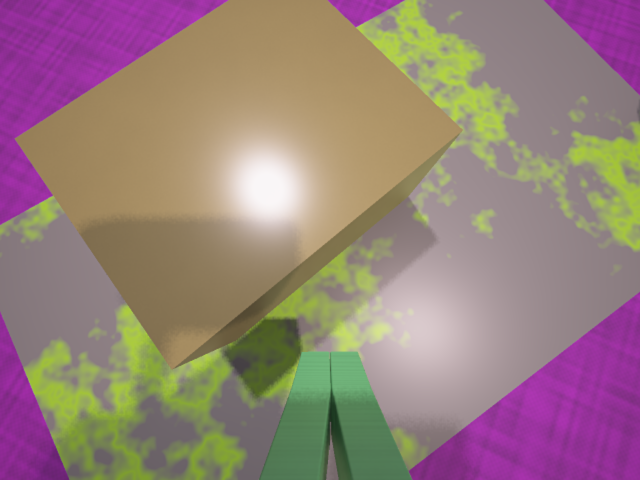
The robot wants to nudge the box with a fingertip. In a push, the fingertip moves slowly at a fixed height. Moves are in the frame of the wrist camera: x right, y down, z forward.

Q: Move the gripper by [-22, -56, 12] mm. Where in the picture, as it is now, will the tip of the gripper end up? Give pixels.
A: [271, 216]

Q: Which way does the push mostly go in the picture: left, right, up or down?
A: up

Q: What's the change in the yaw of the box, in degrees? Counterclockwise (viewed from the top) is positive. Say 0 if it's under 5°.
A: 0
